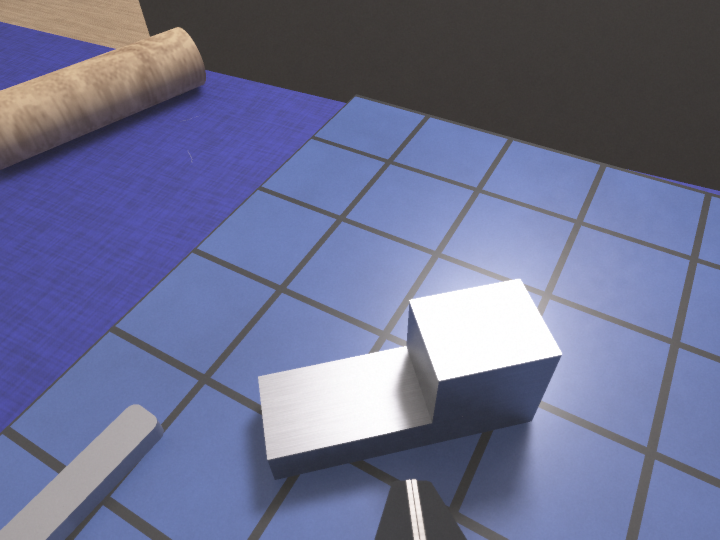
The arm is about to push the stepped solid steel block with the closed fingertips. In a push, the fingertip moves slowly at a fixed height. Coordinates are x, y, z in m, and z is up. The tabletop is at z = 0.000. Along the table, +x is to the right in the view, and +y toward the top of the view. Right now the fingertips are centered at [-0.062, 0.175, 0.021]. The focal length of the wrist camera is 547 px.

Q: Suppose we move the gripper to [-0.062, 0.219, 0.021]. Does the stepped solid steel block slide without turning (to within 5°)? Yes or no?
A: Yes
